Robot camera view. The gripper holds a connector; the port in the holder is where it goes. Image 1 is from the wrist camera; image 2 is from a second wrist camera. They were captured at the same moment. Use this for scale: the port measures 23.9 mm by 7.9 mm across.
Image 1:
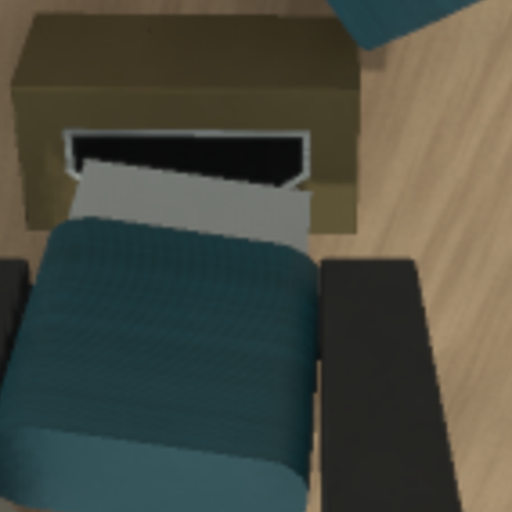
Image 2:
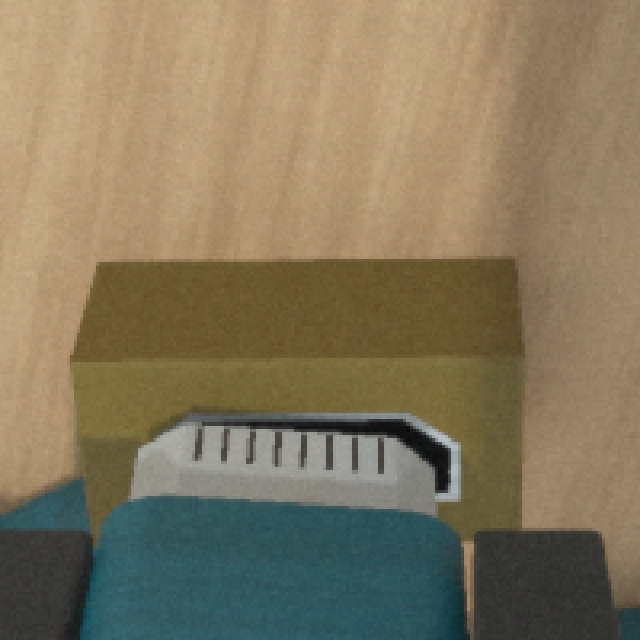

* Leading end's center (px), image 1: [195, 199]
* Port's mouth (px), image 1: [188, 165]
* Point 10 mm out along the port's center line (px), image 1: [177, 239]
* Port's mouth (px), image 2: [302, 457]
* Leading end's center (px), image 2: [286, 463]
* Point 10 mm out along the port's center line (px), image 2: [293, 557]
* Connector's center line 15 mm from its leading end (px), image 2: [278, 623]
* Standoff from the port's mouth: 2.7 mm
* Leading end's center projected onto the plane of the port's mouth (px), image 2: [289, 438]
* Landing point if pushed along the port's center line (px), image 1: [197, 180]

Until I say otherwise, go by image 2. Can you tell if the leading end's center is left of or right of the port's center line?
Left

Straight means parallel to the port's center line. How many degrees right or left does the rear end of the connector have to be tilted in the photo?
2.1° left.

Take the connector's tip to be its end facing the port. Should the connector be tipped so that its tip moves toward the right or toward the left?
Its tip should move toward the right.

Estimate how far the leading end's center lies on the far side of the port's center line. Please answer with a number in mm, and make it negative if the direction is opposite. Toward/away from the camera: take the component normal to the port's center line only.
-2.0

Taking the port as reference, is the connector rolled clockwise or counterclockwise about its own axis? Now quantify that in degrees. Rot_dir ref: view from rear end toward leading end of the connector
Clockwise, 8.0 degrees

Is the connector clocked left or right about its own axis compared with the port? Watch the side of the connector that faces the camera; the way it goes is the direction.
Right
